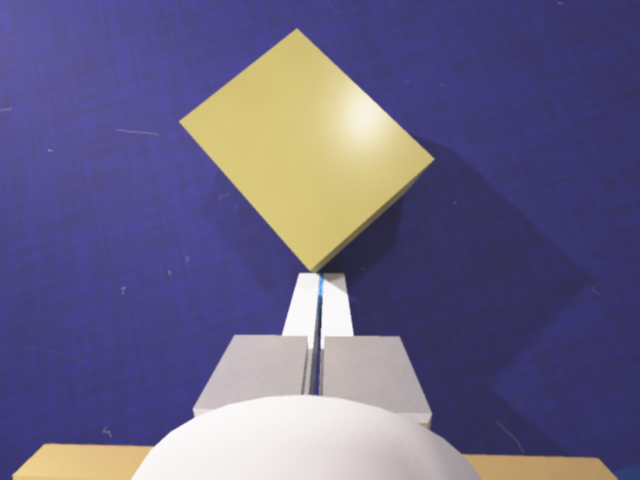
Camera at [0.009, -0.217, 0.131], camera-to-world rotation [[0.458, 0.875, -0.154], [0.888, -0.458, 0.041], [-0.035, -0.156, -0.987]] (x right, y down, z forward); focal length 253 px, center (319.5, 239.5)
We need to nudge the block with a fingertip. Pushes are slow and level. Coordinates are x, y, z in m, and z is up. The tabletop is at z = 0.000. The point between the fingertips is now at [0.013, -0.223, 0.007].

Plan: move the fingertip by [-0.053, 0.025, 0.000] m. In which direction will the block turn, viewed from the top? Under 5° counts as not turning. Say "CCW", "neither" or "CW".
neither
